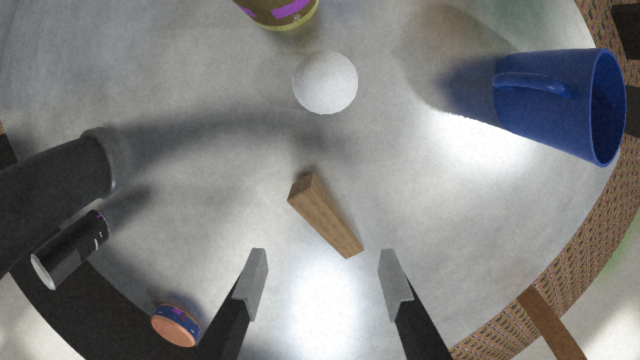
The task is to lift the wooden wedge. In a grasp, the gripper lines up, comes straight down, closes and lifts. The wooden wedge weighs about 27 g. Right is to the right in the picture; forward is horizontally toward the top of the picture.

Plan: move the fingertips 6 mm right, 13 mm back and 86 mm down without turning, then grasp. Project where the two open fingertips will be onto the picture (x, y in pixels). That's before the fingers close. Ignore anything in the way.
(294, 212) and (364, 212)

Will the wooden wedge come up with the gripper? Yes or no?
Yes
